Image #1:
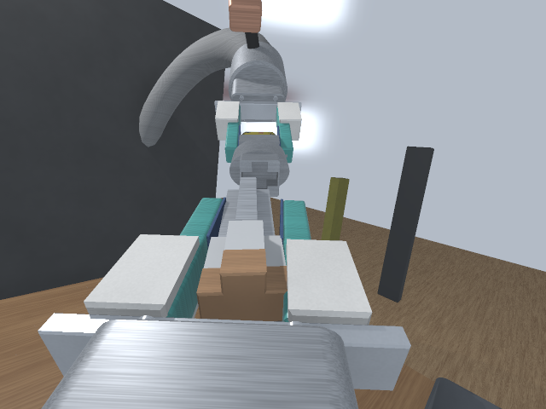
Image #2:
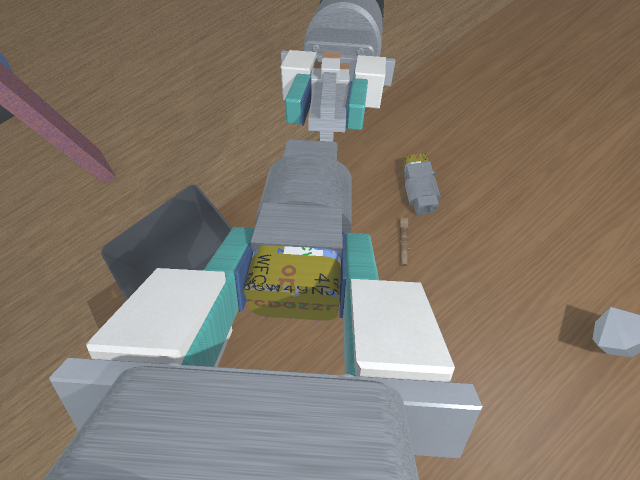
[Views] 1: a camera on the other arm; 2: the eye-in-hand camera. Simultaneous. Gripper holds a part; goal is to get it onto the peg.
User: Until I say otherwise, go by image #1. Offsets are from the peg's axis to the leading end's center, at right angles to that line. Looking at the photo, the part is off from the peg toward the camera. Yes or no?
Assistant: No
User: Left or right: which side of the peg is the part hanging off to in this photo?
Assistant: right
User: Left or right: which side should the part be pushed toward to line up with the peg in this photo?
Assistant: left
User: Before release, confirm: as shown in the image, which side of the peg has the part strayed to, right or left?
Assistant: Right
